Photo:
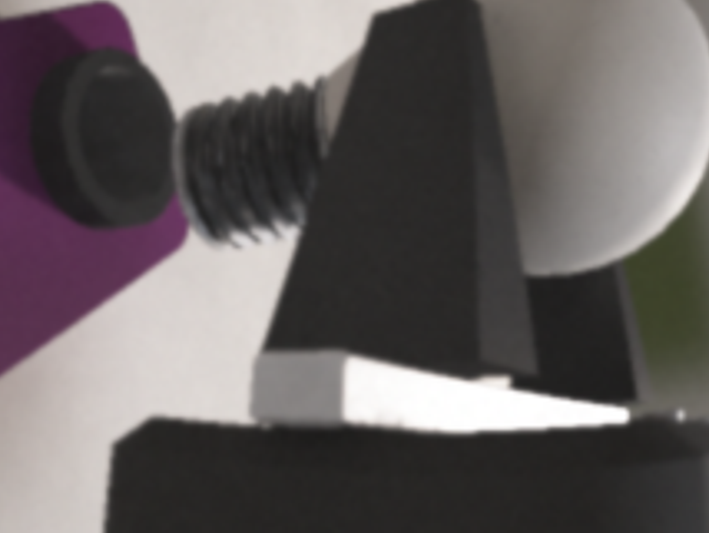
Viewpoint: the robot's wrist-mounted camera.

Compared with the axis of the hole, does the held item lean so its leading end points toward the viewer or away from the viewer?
Toward
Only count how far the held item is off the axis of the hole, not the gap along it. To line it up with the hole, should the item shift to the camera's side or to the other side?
the other side
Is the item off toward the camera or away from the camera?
toward the camera
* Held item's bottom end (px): (207, 178)
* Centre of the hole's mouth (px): (127, 135)
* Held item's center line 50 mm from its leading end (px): (502, 115)
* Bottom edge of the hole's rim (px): (141, 204)
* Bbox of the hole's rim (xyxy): [78, 67, 170, 204]
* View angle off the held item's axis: 64.5°
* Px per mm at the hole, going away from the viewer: 3.3
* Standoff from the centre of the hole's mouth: 20.5 mm
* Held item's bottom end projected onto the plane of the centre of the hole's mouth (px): (117, 193)
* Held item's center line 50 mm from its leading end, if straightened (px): (496, 121)
